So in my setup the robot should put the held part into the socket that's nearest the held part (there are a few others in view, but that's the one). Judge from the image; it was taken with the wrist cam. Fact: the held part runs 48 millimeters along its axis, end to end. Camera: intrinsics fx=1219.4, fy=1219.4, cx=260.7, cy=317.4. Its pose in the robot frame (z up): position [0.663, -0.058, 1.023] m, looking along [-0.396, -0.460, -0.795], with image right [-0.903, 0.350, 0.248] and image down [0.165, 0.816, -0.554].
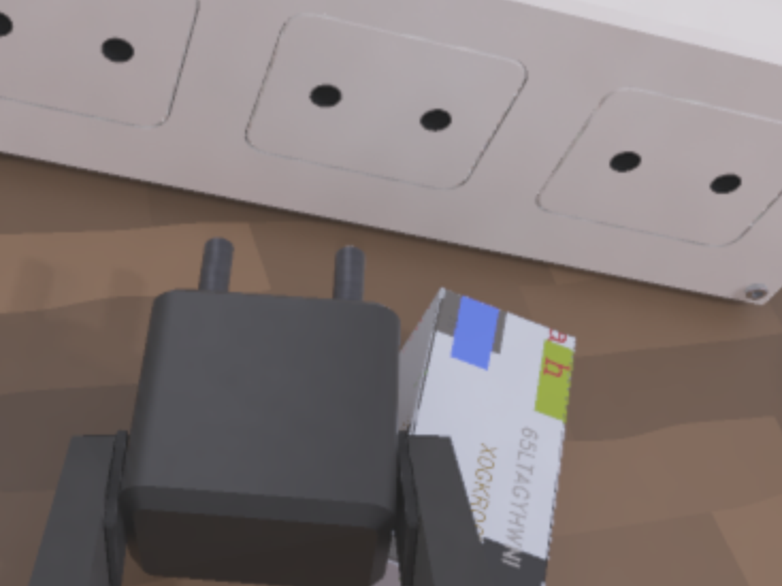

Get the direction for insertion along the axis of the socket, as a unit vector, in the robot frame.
[-0.40, -0.92, 0.00]
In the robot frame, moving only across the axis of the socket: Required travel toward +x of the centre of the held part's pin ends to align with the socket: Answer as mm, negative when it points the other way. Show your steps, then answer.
Move to the right ≈ 14.6 mm, along [-0.88, 0.39, 0.29]
Move away from the viewer ≈ 5.4 mm, along [-0.26, 0.12, -0.96]
x: 14.6 × -0.88 + 5.4 × -0.26 = -14.3 mm
Final answer: -14.3
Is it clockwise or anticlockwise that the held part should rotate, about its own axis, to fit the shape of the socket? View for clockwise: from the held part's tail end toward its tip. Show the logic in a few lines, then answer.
Across its tip, its midline runs from (205, 243) to (364, 254)
Matched to the socket, that would run from (206, 231) to (361, 267)
So it's rolled about 14° anticlockwise
Final answer: Clockwise
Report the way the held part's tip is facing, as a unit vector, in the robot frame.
[-0.44, -0.90, -0.01]
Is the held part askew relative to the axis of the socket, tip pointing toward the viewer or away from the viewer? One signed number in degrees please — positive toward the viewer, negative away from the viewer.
-1
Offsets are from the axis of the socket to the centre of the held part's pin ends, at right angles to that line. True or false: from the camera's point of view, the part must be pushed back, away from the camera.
True
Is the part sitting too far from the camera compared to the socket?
No
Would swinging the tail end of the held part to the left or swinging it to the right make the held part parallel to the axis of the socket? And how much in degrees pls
2° right
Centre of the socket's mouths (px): (381, 108)
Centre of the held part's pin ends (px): (284, 249)
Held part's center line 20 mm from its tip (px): (273, 363)
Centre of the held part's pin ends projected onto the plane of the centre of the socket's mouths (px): (291, 83)
